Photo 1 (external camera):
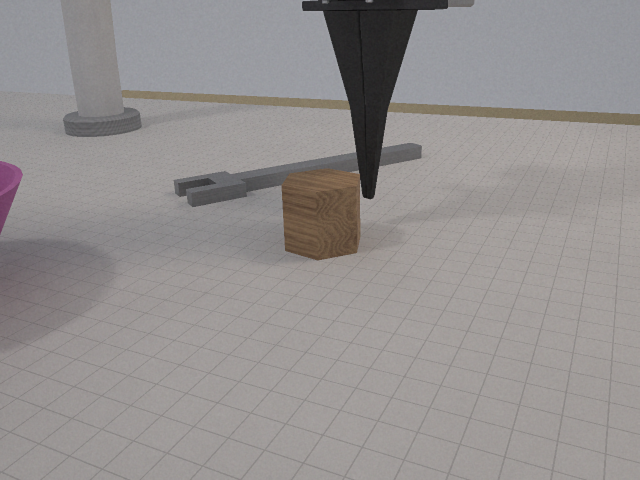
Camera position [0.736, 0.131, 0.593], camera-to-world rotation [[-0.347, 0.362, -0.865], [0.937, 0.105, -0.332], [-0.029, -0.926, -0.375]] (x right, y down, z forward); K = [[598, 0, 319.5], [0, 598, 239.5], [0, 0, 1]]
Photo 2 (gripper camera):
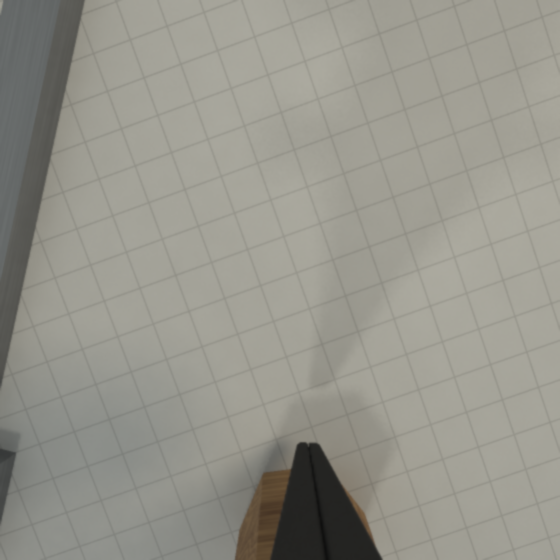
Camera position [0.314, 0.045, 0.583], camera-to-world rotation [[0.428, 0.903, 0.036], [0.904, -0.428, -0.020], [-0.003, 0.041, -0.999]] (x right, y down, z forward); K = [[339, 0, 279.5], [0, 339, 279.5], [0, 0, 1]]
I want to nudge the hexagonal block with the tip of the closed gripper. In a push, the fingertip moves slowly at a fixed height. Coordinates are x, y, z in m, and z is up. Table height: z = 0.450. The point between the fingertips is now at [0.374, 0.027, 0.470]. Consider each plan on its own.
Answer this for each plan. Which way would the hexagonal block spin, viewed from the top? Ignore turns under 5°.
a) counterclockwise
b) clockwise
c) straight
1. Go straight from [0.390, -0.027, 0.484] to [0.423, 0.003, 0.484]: a
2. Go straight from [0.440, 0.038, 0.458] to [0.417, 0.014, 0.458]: c
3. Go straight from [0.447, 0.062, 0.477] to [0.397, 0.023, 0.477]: a
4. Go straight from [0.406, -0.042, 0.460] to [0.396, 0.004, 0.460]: b
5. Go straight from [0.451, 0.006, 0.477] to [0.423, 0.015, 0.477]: a
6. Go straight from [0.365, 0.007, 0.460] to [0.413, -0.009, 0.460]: a
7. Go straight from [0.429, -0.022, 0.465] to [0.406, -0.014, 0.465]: b
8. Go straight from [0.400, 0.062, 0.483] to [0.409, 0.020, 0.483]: c
